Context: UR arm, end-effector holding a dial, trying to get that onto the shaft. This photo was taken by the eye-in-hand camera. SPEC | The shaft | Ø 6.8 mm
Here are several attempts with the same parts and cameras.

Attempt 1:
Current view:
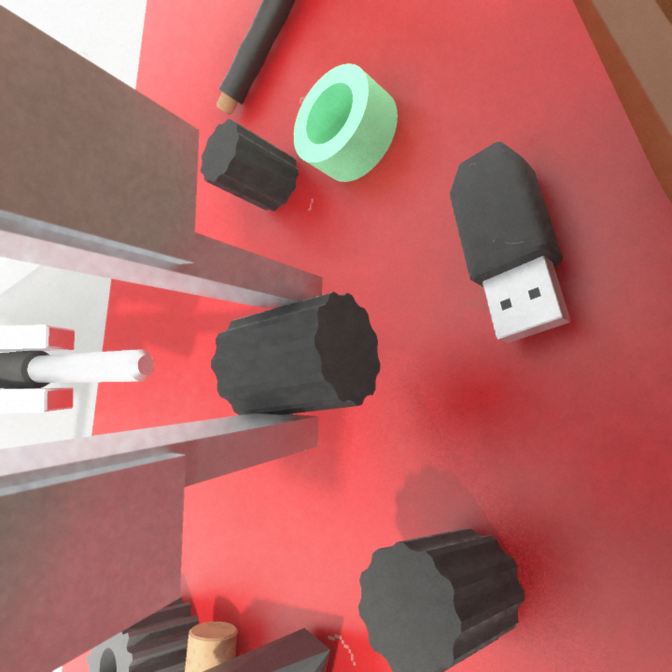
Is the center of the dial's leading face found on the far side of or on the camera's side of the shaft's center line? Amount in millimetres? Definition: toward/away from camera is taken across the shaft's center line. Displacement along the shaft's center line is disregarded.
Far side, 1 mm
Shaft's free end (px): (145, 365)
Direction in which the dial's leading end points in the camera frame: [-0.81, 0.18, 0.56]

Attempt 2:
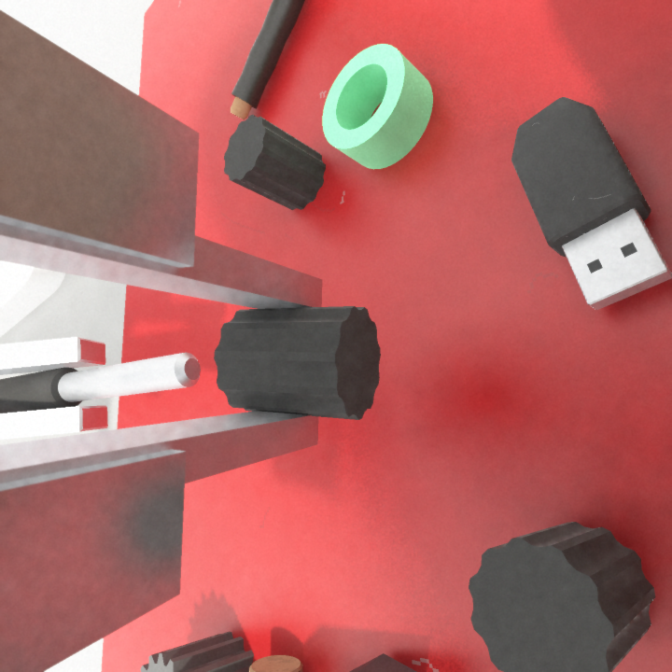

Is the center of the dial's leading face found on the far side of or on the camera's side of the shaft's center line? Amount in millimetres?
Far side, 2 mm
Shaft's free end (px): (192, 369)
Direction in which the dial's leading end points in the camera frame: [-0.90, 0.00, 0.44]

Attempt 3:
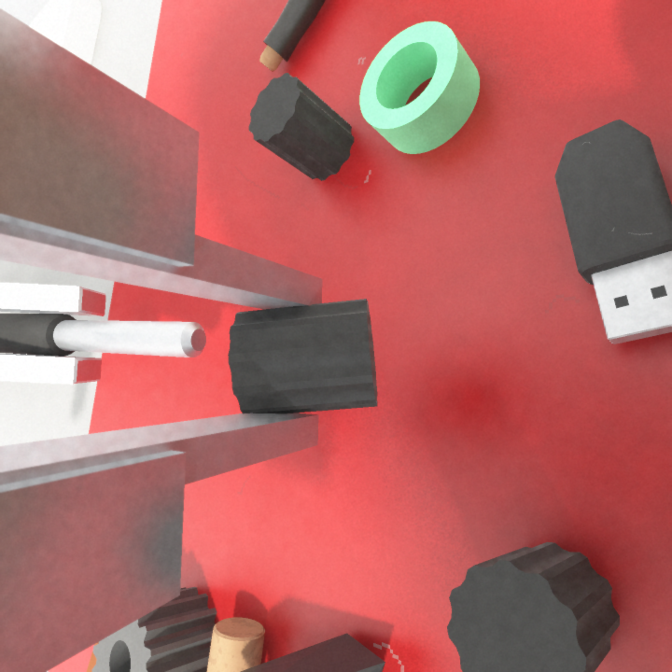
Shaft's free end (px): (198, 339)
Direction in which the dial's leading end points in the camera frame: [-0.99, 0.10, 0.11]

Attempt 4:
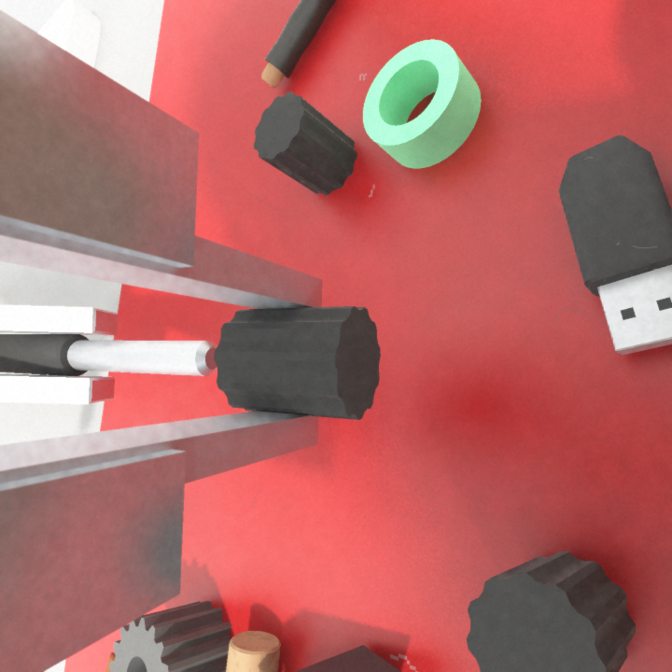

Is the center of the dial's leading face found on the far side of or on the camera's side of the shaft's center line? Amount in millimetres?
0 mm
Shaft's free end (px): (212, 358)
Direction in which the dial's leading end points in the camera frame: [-0.90, 0.00, 0.44]

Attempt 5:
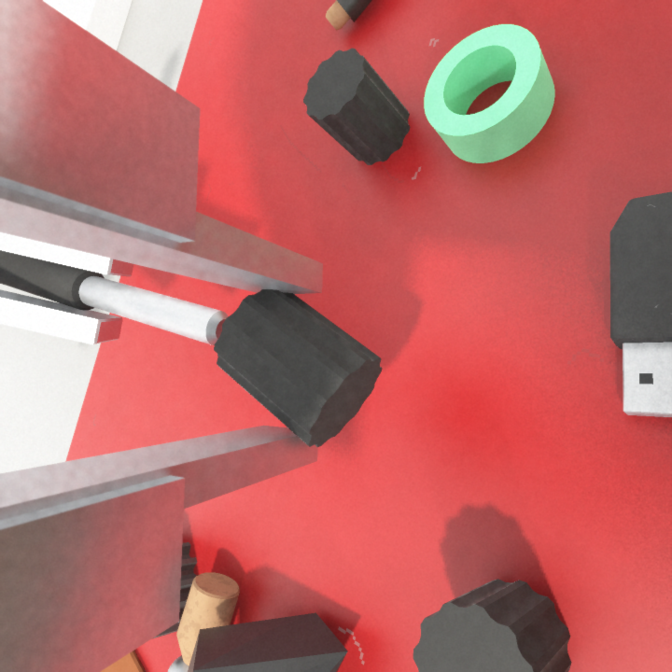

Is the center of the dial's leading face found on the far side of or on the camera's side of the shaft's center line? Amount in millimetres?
0 mm
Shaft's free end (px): (223, 329)
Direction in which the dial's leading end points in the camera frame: [-0.74, -0.56, 0.37]

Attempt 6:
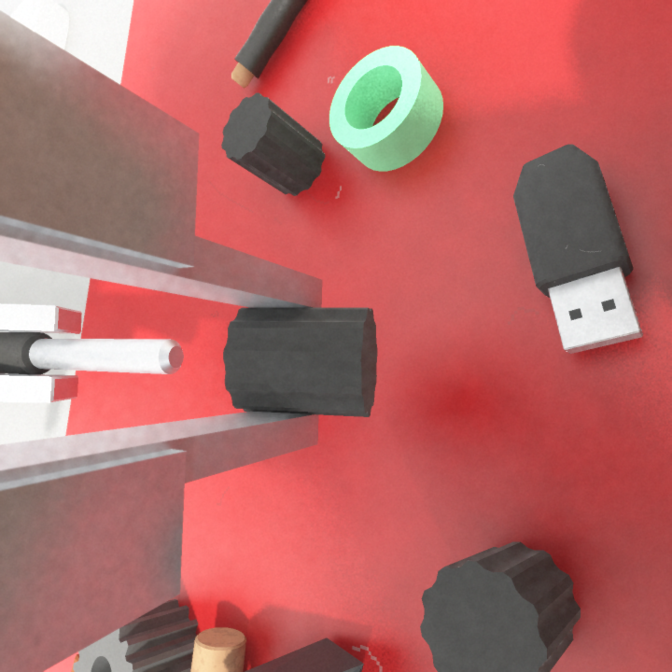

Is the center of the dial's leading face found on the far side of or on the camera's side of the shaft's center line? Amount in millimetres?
0 mm
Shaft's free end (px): (176, 357)
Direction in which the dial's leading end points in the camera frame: [-0.98, -0.01, 0.22]

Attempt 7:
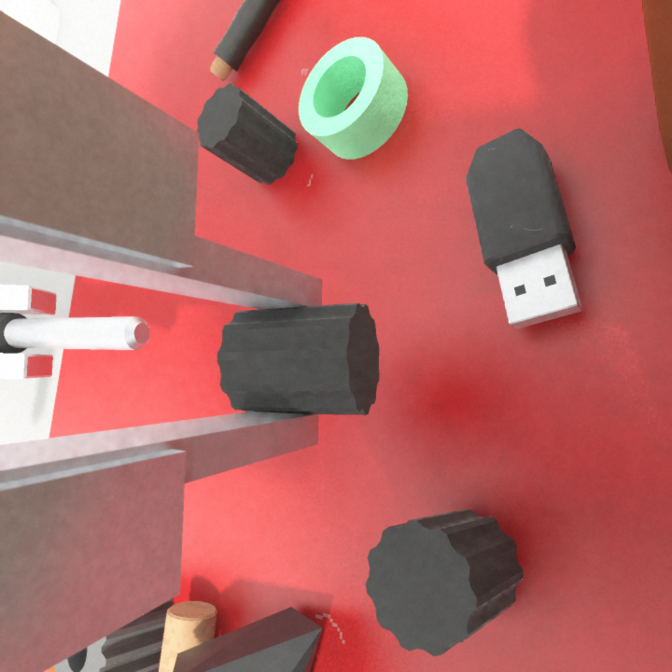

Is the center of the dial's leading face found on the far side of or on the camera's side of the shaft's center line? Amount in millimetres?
Far side, 1 mm
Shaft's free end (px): (142, 333)
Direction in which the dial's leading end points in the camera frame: [-0.94, 0.04, 0.35]

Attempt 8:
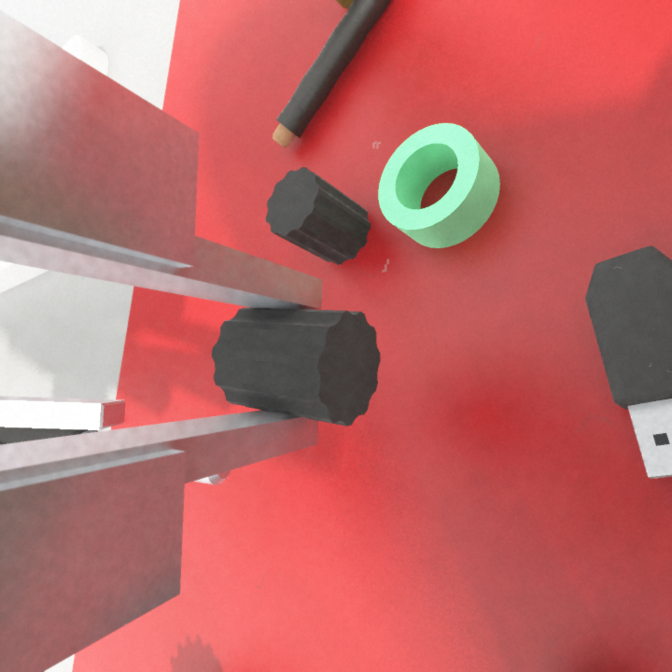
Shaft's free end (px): (224, 466)
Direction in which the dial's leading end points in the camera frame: [-0.82, -0.05, 0.56]
